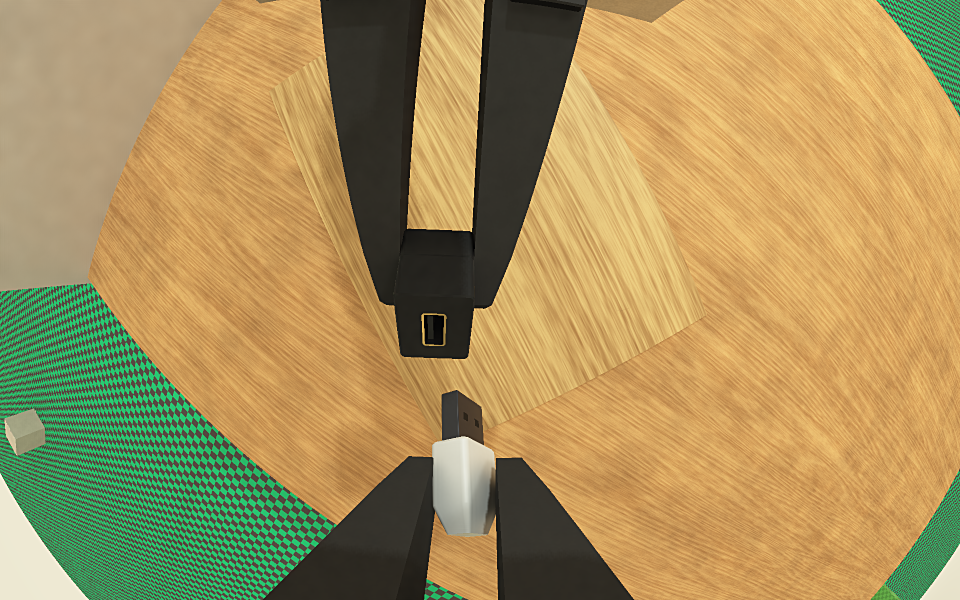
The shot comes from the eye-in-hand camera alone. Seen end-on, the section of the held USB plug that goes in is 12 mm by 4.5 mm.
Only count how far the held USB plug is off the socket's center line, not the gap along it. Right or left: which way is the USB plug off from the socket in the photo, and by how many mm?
Right, 7 mm
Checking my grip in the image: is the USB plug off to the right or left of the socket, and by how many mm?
Right, 7 mm
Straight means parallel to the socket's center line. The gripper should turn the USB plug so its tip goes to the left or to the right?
So the tip goes to the right.
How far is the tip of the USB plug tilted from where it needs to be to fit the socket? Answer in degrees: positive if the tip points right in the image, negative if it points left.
-2°
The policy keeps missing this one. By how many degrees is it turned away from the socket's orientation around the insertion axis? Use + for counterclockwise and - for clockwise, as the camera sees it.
33°
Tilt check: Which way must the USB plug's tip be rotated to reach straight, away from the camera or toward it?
The tip must be rotated 2° away from the camera.
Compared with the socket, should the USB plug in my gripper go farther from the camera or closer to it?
It should go closer to the camera.
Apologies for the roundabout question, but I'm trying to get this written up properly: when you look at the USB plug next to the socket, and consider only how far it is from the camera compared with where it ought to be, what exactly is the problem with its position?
It's too far from the camera
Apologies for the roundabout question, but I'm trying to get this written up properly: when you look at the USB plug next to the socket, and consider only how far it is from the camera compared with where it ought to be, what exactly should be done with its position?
Move it closer to the camera
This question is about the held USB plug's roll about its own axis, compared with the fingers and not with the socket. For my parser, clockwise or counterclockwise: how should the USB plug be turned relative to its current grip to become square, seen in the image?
clockwise
